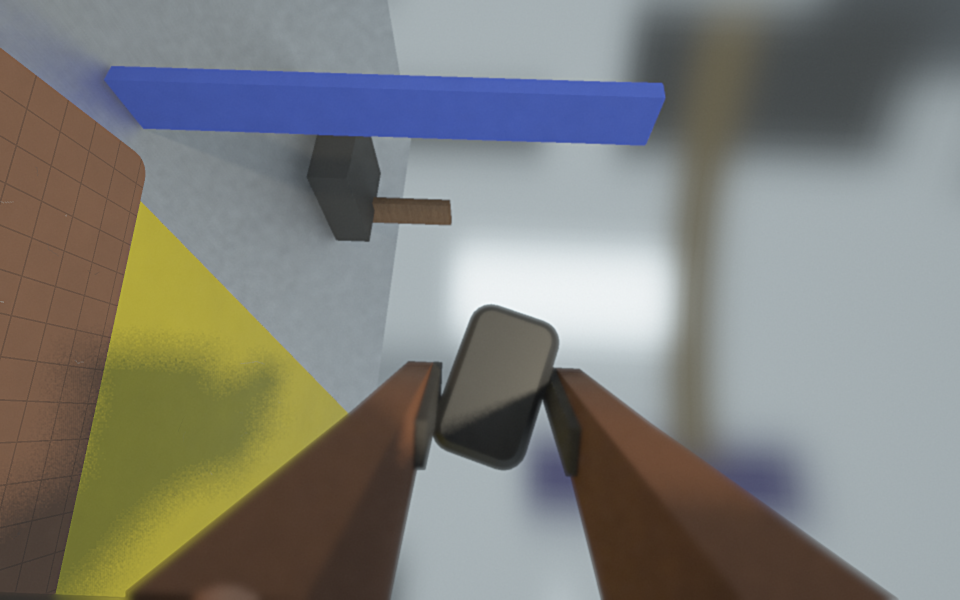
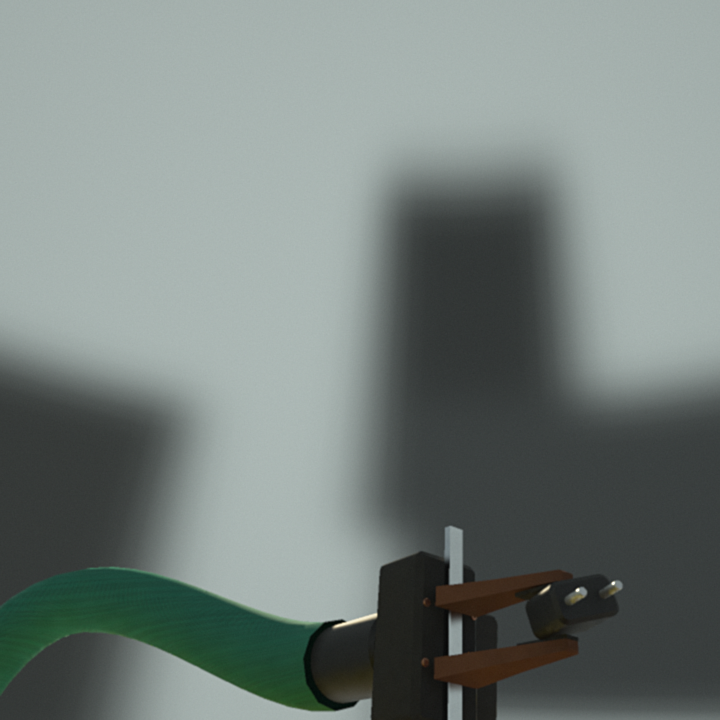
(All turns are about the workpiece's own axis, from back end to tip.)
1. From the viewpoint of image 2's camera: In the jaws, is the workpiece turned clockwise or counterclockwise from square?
Counterclockwise
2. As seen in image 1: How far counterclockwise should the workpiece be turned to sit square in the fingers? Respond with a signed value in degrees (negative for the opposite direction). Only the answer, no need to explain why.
+17
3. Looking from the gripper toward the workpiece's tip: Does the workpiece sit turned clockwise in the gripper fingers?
Yes
